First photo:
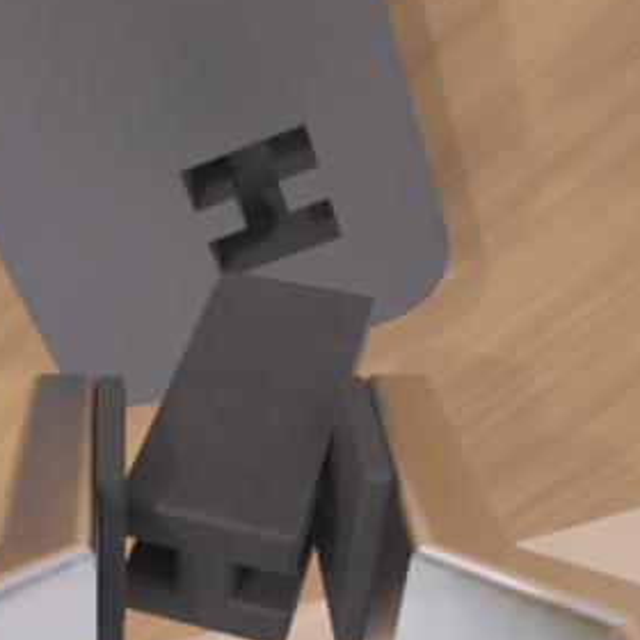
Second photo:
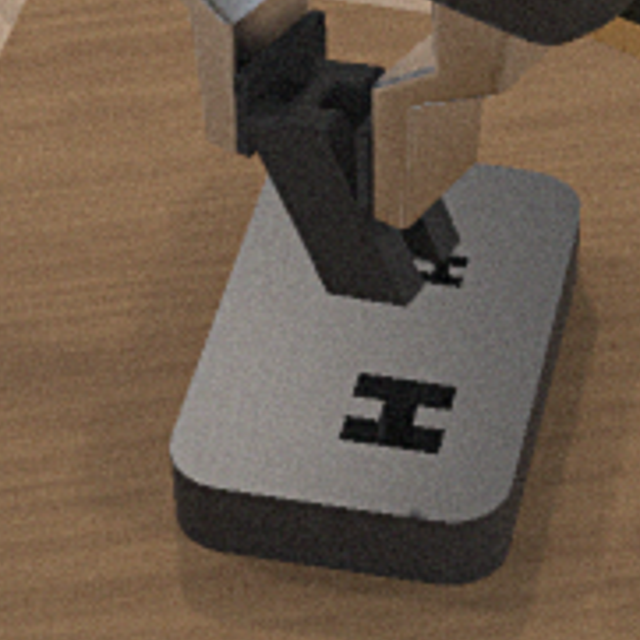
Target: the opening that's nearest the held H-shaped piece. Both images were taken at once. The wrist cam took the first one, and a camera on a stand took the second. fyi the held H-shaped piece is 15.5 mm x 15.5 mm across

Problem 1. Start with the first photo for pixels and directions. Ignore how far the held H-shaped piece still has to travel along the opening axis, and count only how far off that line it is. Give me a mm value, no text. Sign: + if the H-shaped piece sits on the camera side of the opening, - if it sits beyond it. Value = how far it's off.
-0.9

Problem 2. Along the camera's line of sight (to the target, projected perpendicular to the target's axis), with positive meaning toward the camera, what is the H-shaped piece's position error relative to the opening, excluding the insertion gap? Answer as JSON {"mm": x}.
{"mm": -0.9}

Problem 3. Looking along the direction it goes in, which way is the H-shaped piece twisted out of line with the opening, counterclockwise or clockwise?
It's twisted 23° clockwise out of line.

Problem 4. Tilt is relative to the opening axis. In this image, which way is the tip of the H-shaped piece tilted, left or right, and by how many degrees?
Right, 21 degrees

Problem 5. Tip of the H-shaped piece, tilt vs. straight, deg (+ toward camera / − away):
3°

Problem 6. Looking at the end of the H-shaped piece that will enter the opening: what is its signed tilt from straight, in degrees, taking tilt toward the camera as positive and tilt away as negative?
3°
